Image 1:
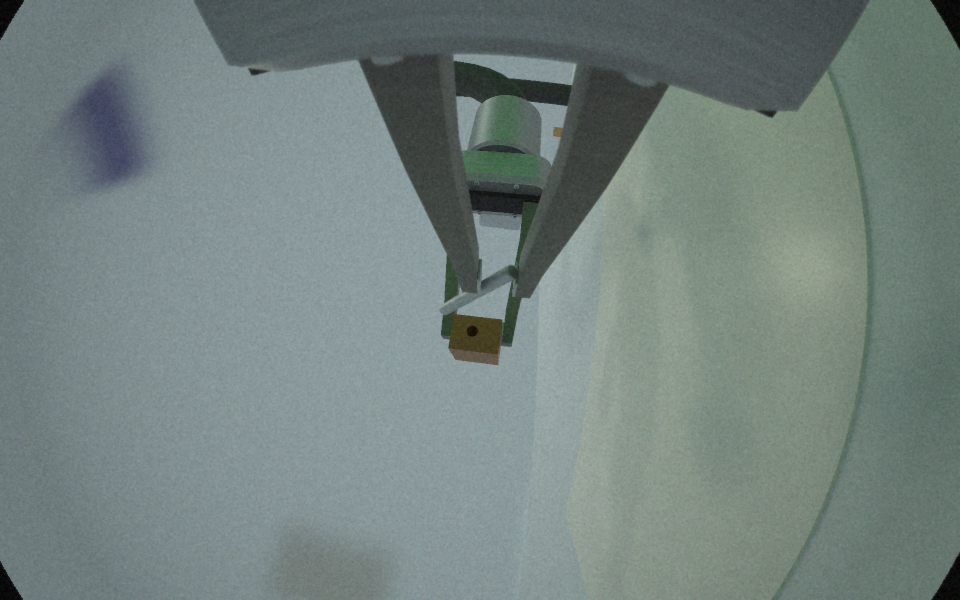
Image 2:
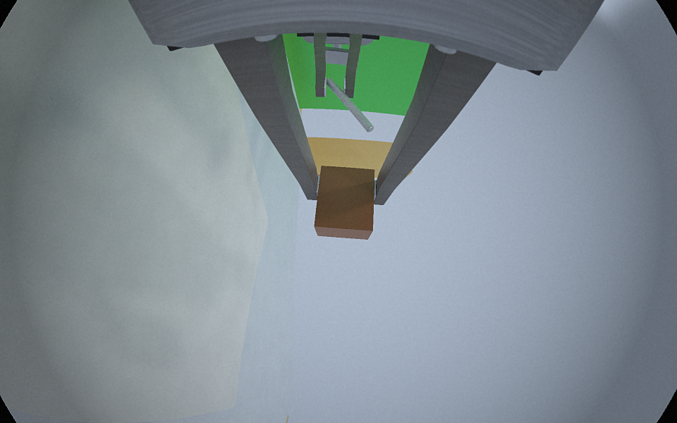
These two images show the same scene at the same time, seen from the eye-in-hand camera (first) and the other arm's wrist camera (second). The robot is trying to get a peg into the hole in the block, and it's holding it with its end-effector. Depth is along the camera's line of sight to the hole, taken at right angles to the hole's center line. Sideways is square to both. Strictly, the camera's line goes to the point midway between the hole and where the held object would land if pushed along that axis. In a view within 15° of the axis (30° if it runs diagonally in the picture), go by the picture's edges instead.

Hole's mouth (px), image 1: x=472, y=330
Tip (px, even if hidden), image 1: x=443, y=309
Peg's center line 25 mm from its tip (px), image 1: x=465, y=298
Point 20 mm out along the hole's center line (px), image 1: x=469, y=322
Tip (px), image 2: x=370, y=129
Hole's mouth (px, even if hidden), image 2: x=351, y=175
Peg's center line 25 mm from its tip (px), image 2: x=353, y=109
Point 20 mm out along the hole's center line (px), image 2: x=352, y=151
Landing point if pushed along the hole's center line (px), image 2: x=370, y=177
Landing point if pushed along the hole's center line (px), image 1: x=453, y=330
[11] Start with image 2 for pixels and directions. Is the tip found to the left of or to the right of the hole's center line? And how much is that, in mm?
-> 13.5 mm right
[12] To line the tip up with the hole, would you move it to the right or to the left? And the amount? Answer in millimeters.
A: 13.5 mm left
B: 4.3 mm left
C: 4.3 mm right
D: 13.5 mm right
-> A
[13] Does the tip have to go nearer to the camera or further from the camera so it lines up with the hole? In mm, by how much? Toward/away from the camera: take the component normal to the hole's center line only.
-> 2.0 mm nearer
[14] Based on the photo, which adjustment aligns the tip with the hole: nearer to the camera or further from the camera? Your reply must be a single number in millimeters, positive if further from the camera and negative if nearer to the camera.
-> -2.0
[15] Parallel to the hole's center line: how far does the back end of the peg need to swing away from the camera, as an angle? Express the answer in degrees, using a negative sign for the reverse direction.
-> 6
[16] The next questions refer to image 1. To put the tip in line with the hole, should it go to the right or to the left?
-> Right
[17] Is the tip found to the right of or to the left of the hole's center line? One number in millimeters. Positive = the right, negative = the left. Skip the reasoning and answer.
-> -12.5
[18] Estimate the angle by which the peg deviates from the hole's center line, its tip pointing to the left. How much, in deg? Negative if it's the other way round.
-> 33
